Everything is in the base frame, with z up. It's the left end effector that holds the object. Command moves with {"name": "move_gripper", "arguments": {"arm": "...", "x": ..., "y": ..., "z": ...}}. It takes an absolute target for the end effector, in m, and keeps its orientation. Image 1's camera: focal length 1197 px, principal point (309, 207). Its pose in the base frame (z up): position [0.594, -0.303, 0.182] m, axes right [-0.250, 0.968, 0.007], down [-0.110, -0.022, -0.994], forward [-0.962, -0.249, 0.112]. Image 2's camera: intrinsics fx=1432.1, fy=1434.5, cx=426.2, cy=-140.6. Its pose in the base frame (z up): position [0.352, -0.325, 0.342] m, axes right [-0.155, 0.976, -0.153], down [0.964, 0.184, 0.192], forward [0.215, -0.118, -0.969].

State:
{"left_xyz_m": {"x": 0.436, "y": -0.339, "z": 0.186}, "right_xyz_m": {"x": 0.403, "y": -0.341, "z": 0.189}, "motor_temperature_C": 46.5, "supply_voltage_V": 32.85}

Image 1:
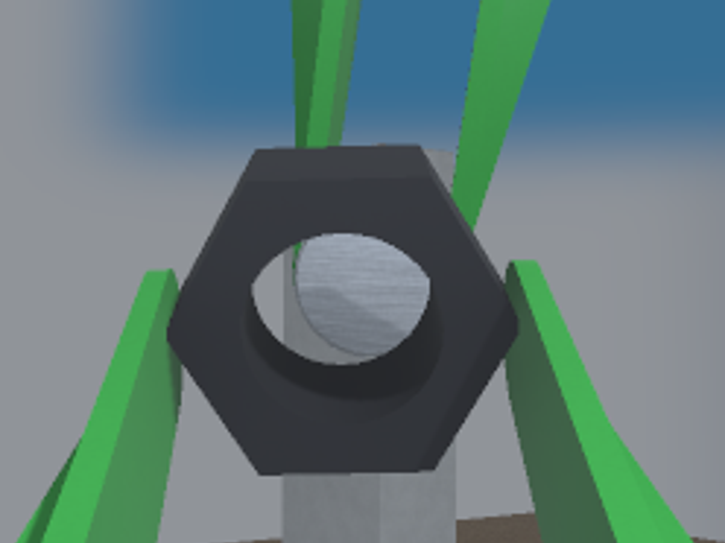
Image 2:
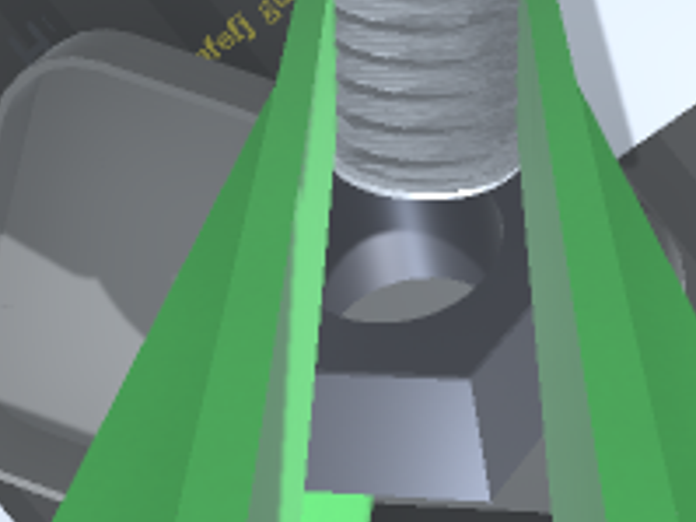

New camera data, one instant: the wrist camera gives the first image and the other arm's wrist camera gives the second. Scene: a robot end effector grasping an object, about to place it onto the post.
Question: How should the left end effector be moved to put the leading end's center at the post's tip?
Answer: {"name": "move_gripper", "arguments": {"arm": "left", "x": 0.425, "y": -0.337, "z": 0.187}}
